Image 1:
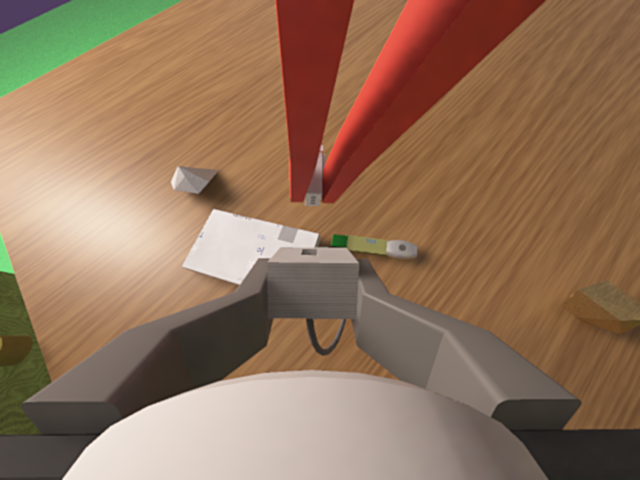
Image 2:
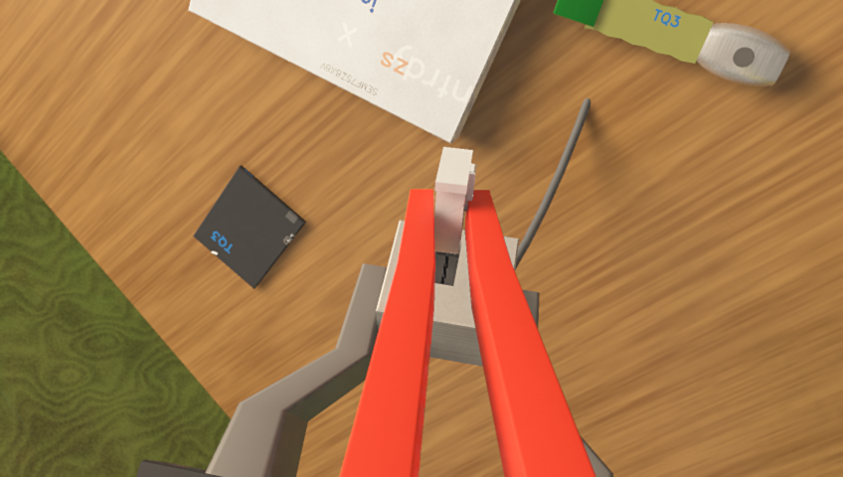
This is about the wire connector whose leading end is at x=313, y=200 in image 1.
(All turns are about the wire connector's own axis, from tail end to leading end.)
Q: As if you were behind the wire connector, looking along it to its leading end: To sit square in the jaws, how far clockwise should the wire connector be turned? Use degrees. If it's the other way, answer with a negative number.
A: -8

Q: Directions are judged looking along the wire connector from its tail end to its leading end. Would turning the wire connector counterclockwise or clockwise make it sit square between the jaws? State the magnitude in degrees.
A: 8 deg counterclockwise

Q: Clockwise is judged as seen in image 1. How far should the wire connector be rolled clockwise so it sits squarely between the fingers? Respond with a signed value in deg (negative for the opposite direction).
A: +8

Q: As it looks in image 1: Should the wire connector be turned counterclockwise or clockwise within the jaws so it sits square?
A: clockwise
